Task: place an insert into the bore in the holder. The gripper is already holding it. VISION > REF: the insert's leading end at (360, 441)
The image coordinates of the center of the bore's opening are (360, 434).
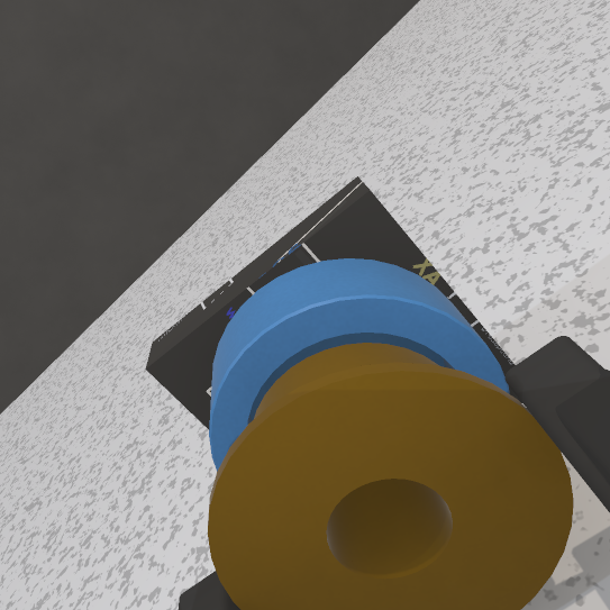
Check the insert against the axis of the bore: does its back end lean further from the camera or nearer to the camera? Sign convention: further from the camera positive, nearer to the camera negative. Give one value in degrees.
0.2
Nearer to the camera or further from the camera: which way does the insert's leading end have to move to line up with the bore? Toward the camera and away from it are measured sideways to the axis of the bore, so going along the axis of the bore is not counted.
Further
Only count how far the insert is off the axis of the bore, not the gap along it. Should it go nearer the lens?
No
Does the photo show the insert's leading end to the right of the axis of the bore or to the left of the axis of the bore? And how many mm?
0.3 mm left
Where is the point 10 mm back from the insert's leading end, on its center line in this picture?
(374, 485)
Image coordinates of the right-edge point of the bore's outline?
(472, 403)
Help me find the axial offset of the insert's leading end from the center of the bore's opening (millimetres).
2.8
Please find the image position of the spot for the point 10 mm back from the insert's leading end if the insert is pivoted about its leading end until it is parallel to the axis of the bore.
(374, 484)
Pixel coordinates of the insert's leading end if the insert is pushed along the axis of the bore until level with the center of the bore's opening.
(357, 430)
